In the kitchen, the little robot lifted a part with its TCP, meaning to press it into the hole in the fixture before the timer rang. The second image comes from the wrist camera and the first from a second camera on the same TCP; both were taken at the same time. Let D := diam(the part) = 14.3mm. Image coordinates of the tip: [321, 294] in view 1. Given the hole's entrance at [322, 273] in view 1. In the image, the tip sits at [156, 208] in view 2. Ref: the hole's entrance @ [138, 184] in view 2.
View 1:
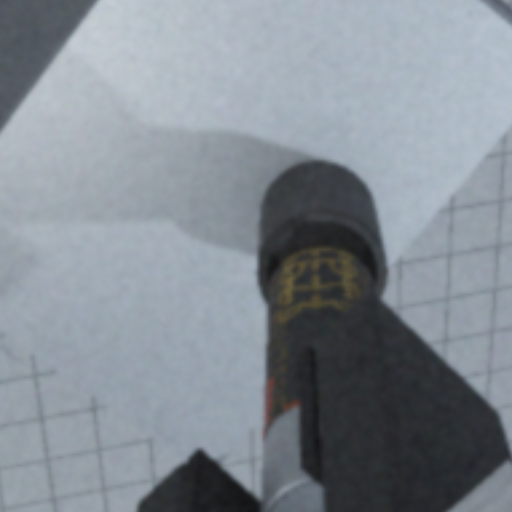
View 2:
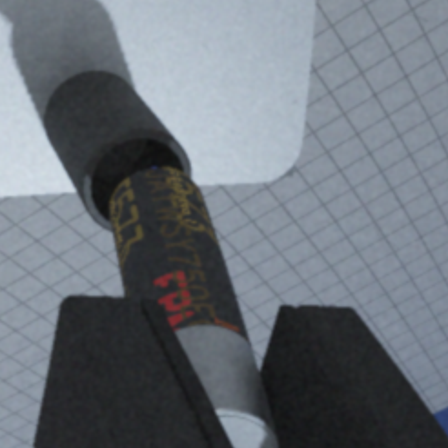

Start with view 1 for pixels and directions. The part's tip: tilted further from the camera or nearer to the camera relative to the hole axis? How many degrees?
10 deg nearer
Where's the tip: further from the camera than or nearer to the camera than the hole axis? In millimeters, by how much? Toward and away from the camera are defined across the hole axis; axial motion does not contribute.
0.3 mm nearer
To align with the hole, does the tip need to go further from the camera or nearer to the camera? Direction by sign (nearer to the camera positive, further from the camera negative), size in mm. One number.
-0.3
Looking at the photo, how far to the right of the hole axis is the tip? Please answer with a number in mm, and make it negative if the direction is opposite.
-0.3
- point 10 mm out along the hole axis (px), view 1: [324, 298]
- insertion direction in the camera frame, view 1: [0.02, -0.34, 0.94]
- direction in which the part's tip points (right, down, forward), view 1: [0.03, -0.50, 0.86]
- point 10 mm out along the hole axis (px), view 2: [157, 213]
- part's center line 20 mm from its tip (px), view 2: [178, 291]
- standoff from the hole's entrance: 9.4 mm
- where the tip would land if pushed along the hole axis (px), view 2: [138, 181]
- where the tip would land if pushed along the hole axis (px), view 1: [320, 271]
